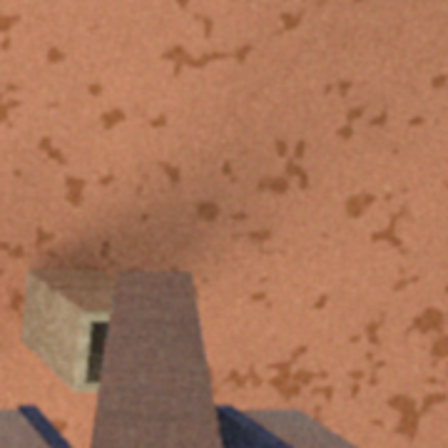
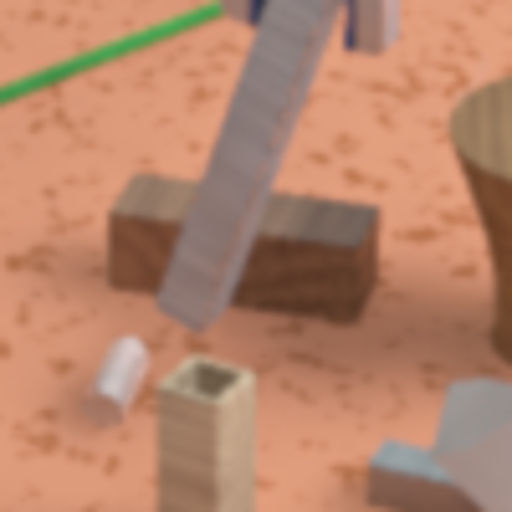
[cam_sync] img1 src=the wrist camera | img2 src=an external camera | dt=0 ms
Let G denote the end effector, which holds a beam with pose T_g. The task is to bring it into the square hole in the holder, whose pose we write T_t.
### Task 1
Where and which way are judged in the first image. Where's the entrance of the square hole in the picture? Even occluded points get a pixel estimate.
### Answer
(120, 351)

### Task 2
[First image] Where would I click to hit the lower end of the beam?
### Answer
(151, 306)

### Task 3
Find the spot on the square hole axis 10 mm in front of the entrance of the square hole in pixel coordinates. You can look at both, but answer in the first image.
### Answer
(140, 367)

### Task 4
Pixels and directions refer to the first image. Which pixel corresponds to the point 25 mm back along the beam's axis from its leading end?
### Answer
(151, 346)

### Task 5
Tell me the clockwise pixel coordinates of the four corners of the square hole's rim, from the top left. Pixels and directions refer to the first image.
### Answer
(91, 320), (155, 320), (148, 382), (84, 382)

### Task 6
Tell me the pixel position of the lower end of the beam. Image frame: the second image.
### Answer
(189, 309)

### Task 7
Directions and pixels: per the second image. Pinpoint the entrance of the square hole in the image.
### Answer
(206, 379)

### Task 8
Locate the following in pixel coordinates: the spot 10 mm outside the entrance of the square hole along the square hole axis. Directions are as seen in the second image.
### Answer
(206, 332)

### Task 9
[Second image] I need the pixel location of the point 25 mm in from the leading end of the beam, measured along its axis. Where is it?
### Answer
(229, 202)

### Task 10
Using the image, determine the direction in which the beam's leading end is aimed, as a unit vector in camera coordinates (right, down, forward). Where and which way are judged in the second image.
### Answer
[-0.25, 0.72, 0.65]

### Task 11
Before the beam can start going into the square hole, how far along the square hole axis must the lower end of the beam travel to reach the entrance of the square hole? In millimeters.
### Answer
21.9 mm

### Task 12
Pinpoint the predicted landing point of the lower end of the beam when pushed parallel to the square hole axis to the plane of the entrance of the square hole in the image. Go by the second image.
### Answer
(189, 413)

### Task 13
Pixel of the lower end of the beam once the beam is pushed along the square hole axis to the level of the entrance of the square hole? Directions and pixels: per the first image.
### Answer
(104, 278)

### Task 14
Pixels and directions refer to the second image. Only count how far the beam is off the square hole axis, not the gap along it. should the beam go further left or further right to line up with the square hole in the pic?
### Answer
further right

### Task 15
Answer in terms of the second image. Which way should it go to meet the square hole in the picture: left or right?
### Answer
Right

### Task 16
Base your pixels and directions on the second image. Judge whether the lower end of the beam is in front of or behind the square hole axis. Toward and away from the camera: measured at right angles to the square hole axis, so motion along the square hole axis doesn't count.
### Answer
In front

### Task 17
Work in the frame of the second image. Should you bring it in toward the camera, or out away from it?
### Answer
Out away from it

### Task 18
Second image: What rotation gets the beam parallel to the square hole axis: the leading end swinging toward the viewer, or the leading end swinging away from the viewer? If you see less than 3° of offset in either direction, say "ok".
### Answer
Toward

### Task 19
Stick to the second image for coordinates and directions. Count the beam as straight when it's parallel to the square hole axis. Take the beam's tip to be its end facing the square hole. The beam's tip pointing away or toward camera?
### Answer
away

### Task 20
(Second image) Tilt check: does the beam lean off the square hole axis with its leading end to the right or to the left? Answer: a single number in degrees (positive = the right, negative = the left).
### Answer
-16.1

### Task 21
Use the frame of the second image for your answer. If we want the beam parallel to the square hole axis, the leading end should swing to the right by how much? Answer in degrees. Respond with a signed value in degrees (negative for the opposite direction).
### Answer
16.1
